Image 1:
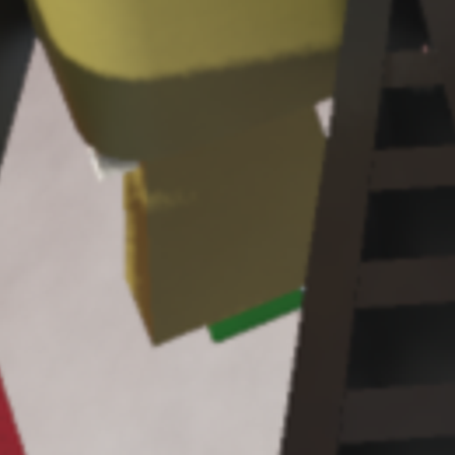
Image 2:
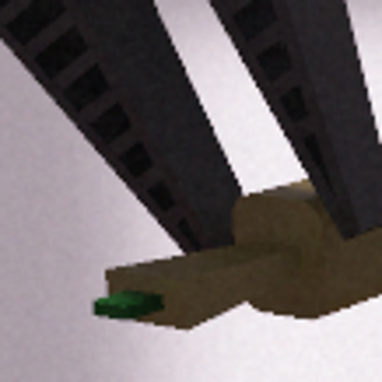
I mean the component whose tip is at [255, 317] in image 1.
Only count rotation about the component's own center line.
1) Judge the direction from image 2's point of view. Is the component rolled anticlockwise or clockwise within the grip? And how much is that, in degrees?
28 deg clockwise
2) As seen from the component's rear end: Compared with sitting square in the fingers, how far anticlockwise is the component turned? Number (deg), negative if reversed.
28
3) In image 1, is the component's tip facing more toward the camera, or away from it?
Away
